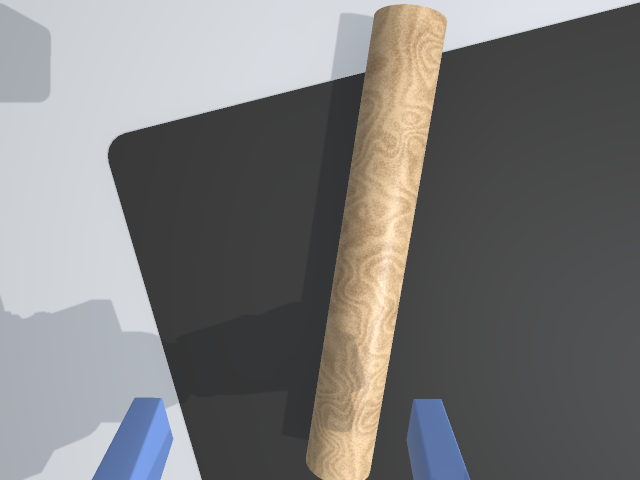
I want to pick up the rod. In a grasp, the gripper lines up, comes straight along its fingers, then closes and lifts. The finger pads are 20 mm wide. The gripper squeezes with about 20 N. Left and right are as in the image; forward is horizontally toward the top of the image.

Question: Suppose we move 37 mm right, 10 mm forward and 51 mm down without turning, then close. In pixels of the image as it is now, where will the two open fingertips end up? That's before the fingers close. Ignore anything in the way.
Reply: [295, 334] and [473, 335]

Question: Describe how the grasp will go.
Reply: It's held firmly, and lifts cleanly.

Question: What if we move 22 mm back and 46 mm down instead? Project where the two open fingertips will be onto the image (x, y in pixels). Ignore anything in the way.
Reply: [207, 412] and [386, 413]
